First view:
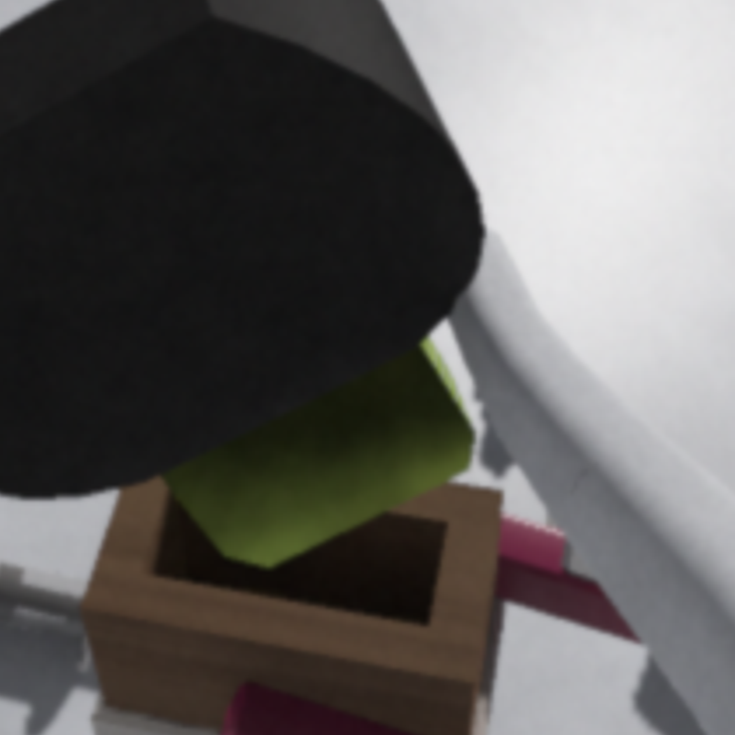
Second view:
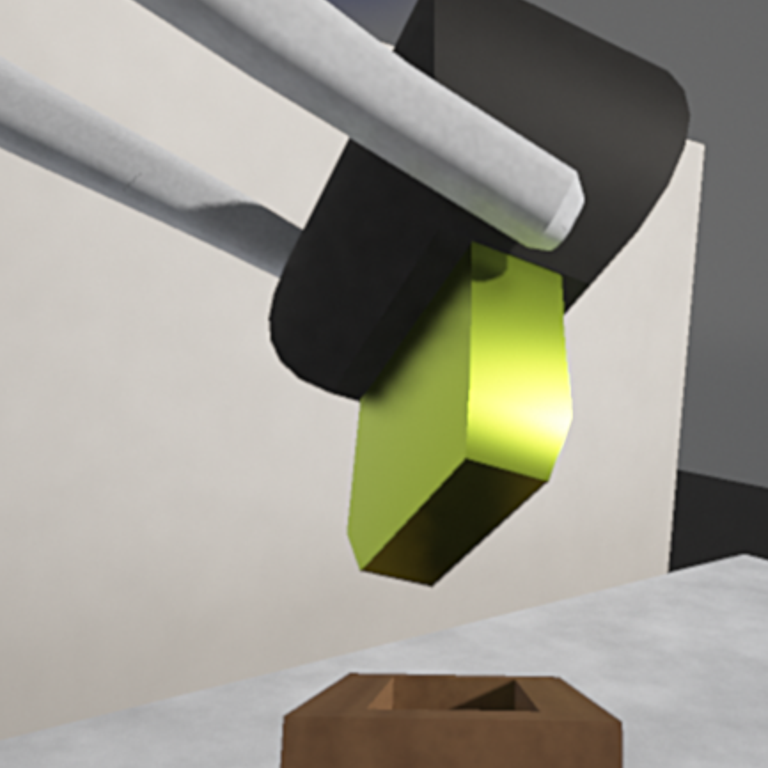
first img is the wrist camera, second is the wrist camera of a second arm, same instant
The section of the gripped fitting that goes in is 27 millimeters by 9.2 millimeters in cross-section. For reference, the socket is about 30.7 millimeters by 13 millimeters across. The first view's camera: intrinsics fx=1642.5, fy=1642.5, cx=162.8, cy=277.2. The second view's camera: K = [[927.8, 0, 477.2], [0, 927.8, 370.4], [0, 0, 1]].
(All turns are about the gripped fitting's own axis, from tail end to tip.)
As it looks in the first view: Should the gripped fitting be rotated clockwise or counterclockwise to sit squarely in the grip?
Clockwise
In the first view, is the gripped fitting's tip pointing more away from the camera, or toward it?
Away
